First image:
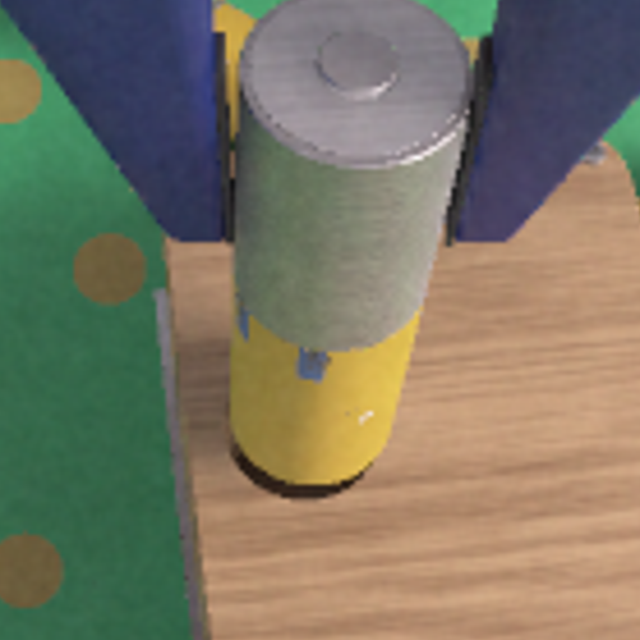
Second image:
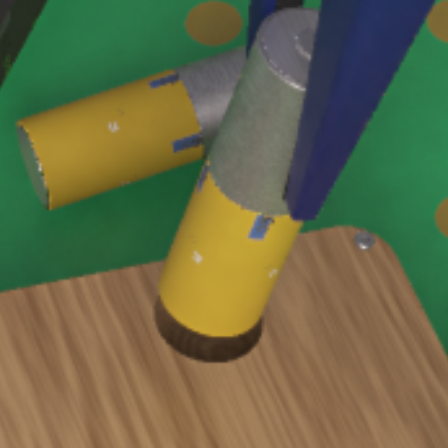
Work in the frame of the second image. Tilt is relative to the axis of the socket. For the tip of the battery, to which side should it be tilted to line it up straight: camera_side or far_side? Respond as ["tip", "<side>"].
["tip", "far_side"]
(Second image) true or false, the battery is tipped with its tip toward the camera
true
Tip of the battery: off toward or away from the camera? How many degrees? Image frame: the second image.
Toward, 3°
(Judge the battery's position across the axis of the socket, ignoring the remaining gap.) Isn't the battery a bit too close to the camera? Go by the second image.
Yes
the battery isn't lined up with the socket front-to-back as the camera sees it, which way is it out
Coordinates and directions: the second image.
forward, toward the camera
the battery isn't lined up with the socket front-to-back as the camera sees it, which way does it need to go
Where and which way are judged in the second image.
back, away from the camera
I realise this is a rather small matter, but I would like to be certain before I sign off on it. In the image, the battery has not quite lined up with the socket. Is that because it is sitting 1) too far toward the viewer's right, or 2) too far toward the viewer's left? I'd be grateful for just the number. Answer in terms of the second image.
2
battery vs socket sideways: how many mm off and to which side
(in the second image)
1 mm, left
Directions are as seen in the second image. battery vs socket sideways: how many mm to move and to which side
1 mm, right
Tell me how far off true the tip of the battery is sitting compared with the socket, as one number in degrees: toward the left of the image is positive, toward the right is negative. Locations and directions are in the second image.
5°
